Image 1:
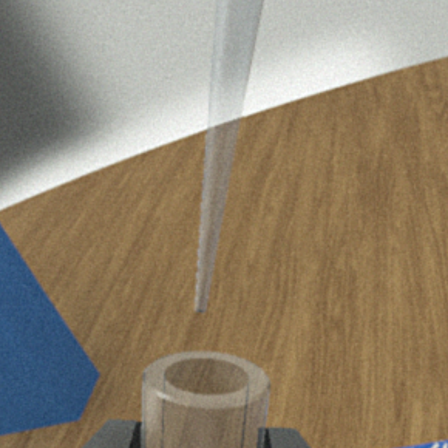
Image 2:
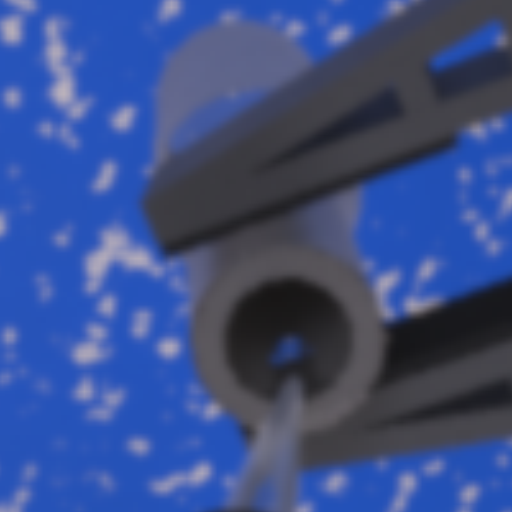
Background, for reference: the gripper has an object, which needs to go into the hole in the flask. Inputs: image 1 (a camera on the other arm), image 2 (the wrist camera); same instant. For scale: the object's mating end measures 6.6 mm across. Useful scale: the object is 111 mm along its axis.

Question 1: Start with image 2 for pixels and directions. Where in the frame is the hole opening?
(288,341)
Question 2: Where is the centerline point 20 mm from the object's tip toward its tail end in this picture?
(275,455)
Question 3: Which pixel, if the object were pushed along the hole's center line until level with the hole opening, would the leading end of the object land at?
(288,358)
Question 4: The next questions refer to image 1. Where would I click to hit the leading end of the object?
(200,311)
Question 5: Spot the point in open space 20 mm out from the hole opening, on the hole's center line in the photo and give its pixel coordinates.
(217,221)
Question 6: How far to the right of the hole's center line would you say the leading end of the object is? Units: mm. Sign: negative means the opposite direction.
-1
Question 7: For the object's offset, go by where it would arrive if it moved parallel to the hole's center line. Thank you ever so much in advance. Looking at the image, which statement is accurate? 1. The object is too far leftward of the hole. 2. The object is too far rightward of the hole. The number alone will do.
1
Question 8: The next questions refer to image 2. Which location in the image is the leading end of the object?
(293,384)
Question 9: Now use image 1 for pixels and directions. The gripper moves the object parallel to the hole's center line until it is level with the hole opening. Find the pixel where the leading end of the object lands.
(196,372)
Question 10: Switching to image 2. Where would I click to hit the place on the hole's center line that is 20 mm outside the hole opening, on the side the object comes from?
(301,406)
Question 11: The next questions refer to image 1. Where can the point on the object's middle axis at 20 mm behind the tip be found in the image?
(220,149)
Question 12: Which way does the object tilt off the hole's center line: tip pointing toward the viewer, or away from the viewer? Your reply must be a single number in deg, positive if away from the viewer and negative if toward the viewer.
-6
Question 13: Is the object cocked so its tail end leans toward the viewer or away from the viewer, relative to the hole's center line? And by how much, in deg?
6° away
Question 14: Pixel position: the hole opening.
(206,375)
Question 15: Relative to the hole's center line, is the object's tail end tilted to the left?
No
